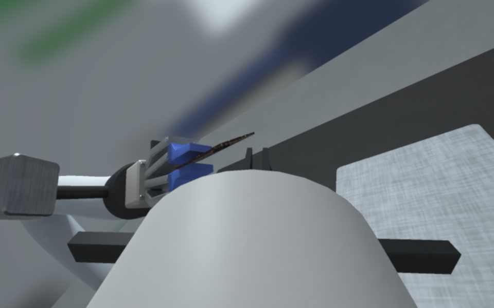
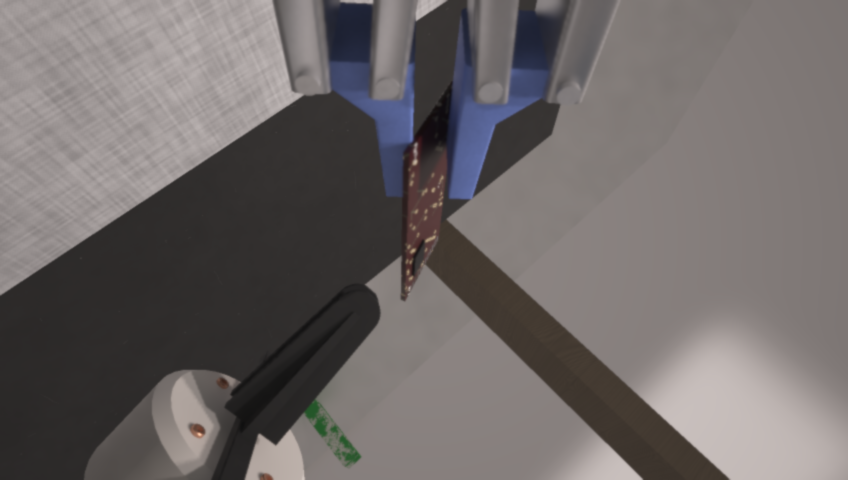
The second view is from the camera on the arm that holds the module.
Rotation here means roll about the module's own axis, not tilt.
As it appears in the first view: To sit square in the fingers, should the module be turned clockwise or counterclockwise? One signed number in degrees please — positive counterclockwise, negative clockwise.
-24

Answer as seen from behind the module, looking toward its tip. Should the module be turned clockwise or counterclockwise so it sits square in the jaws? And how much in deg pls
24° counterclockwise
